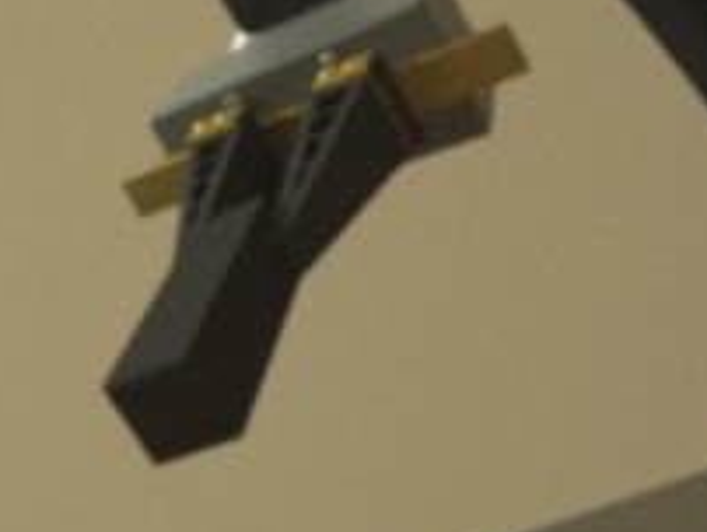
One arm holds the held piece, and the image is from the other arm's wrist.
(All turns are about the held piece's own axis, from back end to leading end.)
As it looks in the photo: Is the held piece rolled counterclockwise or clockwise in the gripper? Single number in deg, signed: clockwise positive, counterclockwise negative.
-6

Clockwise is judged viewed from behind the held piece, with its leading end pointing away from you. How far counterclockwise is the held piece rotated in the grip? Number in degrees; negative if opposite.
-6

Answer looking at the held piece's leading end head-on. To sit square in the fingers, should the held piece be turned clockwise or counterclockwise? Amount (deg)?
clockwise, 6°

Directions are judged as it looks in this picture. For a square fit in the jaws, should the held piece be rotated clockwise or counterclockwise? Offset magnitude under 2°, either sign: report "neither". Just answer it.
clockwise
